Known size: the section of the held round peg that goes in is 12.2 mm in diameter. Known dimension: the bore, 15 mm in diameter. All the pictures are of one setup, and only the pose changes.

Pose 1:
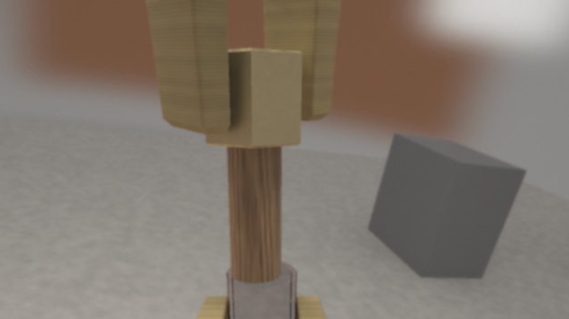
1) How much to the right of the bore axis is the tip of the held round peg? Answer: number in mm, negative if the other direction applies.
-1
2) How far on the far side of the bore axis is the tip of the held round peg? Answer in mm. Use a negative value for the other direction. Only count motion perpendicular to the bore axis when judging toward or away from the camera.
-2
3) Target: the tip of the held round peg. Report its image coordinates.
(256, 273)
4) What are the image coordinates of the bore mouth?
(261, 273)
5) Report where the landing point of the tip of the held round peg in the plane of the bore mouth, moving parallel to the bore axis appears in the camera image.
(256, 277)

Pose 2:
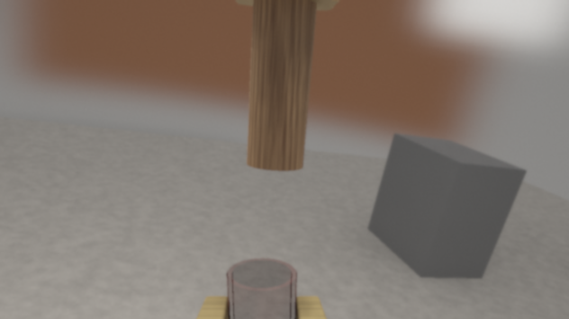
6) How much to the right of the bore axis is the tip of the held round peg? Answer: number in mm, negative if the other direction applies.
3
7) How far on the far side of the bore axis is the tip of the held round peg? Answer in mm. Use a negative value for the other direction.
-4
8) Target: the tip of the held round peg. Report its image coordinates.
(274, 165)
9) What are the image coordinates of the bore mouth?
(261, 273)
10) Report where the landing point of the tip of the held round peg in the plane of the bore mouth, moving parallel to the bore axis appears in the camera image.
(274, 280)

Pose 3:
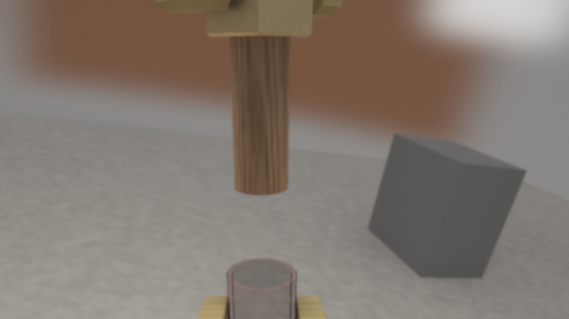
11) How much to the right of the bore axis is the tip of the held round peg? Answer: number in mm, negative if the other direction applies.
0
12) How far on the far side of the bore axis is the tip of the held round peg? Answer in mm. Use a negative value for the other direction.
0
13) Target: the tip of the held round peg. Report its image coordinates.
(261, 187)
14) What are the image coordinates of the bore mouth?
(261, 273)
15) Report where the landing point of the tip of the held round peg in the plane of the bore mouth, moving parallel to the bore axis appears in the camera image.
(261, 273)

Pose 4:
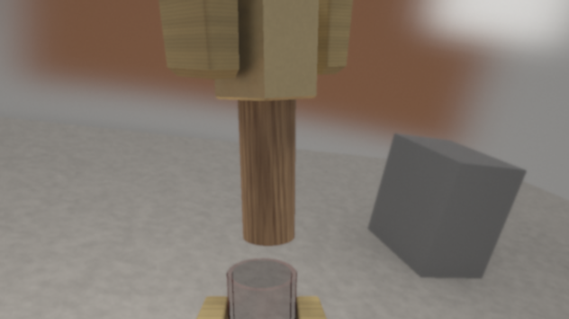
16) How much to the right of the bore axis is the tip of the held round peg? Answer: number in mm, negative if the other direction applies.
2
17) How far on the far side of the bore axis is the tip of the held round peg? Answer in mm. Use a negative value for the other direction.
-2
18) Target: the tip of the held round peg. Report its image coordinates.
(268, 236)
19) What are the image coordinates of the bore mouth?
(261, 273)
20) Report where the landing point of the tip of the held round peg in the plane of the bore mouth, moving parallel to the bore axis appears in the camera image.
(268, 277)

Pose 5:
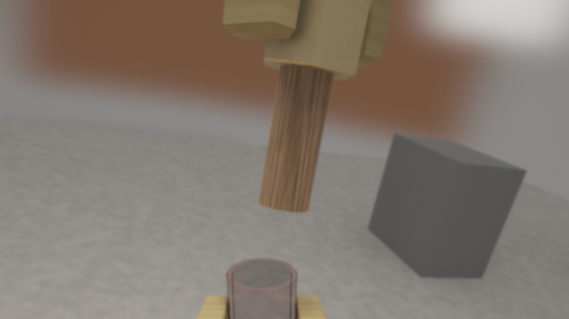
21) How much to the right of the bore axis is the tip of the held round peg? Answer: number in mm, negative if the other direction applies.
5
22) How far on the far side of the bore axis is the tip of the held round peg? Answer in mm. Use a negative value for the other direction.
4
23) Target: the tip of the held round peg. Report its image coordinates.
(283, 205)
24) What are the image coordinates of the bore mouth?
(261, 273)
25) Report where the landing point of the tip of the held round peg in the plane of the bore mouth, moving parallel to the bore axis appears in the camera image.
(282, 265)

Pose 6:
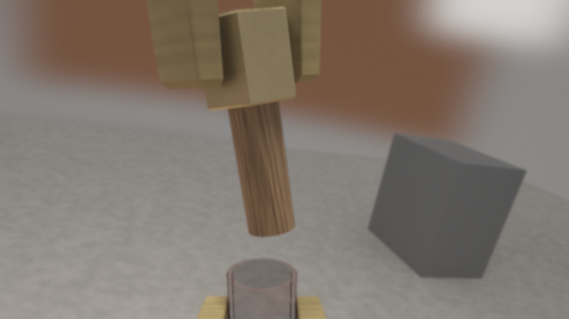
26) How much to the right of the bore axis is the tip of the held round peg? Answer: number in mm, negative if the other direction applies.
3
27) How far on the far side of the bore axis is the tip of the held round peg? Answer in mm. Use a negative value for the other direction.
8
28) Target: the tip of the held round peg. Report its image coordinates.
(271, 228)
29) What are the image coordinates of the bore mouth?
(261, 273)
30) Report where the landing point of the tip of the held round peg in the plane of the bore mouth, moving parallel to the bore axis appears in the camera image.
(271, 258)

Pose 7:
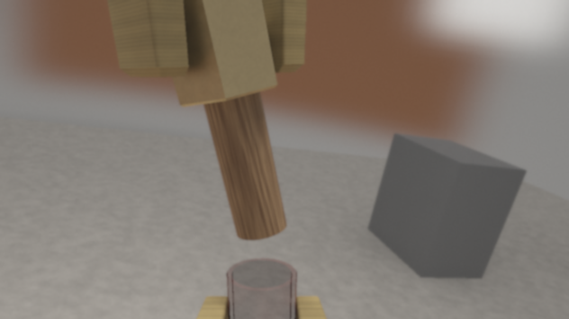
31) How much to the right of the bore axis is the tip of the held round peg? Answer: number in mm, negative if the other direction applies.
0
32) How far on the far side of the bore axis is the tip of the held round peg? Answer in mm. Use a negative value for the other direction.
0
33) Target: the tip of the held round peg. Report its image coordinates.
(261, 228)
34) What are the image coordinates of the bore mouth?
(261, 273)
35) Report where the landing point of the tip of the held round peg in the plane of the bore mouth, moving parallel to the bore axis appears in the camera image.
(262, 273)

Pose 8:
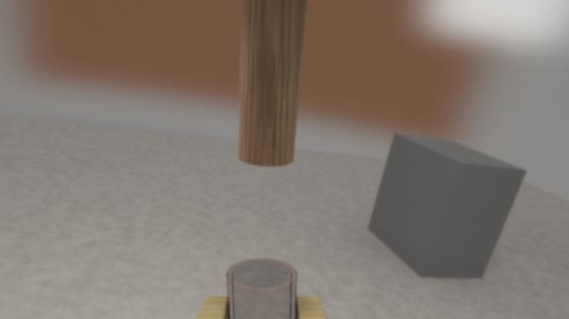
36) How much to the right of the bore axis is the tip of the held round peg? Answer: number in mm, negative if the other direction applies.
1
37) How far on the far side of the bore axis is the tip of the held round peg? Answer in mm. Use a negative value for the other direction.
-1
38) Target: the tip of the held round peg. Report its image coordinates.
(265, 158)
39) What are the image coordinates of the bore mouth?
(261, 273)
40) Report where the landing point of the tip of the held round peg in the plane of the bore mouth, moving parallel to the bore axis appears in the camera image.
(266, 275)
